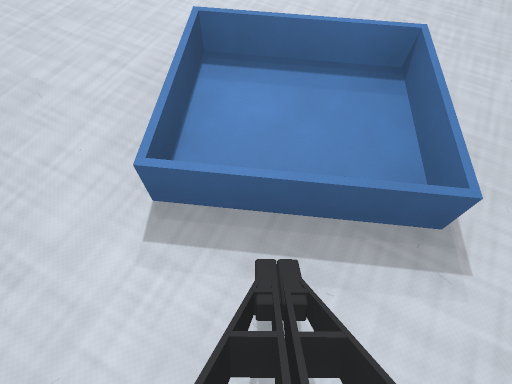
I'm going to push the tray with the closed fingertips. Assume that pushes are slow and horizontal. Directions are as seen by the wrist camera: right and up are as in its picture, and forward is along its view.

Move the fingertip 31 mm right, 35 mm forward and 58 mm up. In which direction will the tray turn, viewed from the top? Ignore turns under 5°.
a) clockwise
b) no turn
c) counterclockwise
c

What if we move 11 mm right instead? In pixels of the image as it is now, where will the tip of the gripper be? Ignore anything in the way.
(305, 266)
